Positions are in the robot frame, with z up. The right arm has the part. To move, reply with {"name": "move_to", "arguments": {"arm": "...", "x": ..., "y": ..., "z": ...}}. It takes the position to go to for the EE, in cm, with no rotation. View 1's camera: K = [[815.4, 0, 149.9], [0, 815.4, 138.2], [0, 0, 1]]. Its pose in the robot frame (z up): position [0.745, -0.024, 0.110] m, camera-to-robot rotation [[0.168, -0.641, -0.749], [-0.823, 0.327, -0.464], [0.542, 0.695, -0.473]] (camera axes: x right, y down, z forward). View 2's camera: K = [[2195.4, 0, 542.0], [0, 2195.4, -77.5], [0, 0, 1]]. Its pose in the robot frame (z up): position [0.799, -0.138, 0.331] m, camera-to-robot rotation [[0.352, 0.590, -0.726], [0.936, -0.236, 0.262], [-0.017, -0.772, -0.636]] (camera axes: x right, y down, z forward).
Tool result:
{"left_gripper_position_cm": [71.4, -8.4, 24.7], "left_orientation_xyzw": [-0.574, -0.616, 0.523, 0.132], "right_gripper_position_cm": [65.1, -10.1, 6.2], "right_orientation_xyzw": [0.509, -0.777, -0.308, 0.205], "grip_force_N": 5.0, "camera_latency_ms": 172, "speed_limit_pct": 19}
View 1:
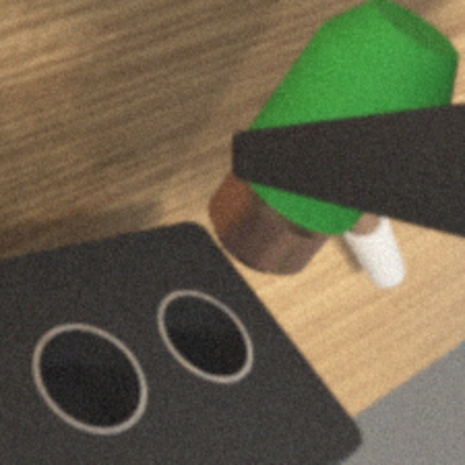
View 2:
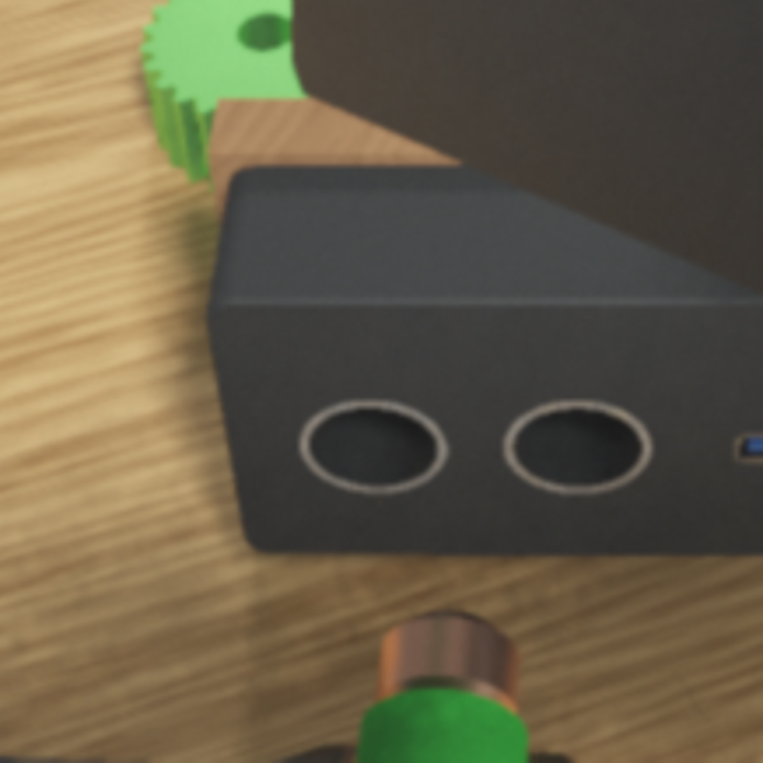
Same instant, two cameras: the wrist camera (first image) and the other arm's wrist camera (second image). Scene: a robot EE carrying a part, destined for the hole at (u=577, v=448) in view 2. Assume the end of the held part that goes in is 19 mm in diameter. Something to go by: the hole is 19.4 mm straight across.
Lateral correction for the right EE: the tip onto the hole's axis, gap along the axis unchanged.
{"name": "move_to", "arguments": {"arm": "right", "x": 65.7, "y": -8.5, "z": 6.2}}
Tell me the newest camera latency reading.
172 ms
